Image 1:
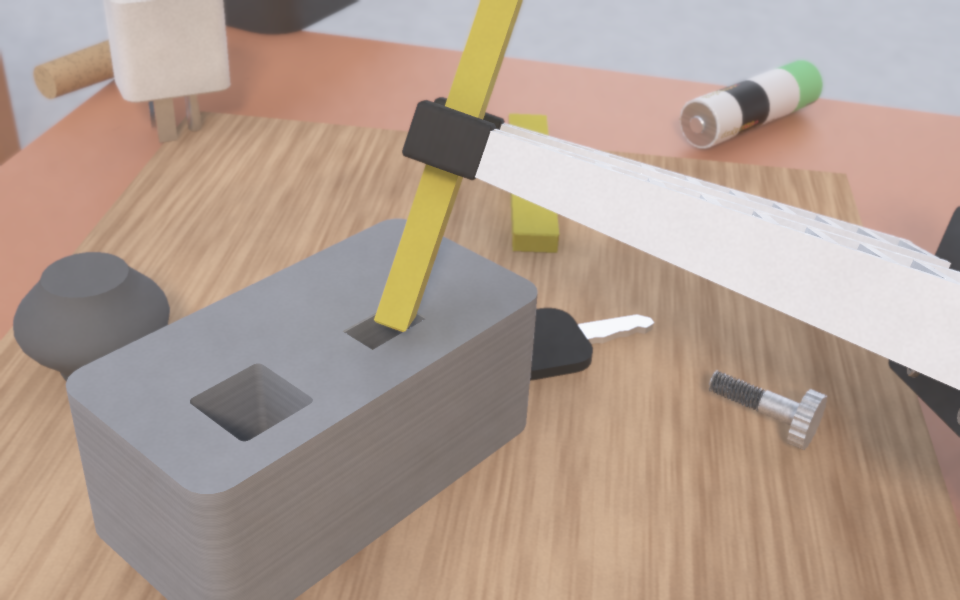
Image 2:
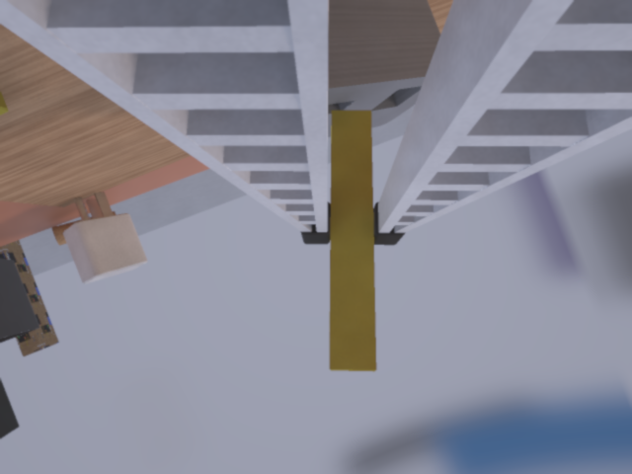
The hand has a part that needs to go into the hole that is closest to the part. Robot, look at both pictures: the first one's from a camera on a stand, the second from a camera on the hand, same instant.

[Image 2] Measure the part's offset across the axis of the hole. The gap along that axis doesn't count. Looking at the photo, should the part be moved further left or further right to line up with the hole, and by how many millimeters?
Further left, 5.5 mm
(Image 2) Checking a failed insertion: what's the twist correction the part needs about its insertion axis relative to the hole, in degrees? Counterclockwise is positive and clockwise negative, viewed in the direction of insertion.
-32.1°
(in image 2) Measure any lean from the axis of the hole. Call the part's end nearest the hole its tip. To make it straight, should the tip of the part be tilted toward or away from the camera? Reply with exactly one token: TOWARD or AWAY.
TOWARD
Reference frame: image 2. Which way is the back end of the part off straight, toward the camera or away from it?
Toward the camera, by 18.1°.
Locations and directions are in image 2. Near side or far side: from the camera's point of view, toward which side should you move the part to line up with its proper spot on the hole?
Far side
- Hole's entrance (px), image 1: [385, 324]
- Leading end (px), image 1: [394, 320]
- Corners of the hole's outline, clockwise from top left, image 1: [344, 331], [397, 301], [425, 318], [372, 348]
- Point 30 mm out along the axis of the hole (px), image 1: [384, 203]
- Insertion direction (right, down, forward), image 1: [-0.05, 0.83, 0.56]
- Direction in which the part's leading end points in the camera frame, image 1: [-0.33, 0.92, 0.21]
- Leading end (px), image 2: [350, 114]
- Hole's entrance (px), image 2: [332, 109]
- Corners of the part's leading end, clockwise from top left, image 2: [332, 109], [369, 109], [368, 118], [332, 118]
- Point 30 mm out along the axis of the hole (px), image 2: [362, 185]
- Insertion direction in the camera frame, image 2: [-0.37, -0.93, 0.00]
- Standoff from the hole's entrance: 5.1 mm
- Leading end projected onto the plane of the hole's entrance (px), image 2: [345, 101]
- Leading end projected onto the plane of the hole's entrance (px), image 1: [394, 339]
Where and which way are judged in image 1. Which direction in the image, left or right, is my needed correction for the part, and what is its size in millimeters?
Left, 2.0 mm
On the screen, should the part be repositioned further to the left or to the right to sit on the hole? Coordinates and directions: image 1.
It should be repositioned further to the left.
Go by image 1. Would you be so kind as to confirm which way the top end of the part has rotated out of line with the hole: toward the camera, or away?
Away
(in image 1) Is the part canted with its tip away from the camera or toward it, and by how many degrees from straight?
Tip toward the camera, 19.2°
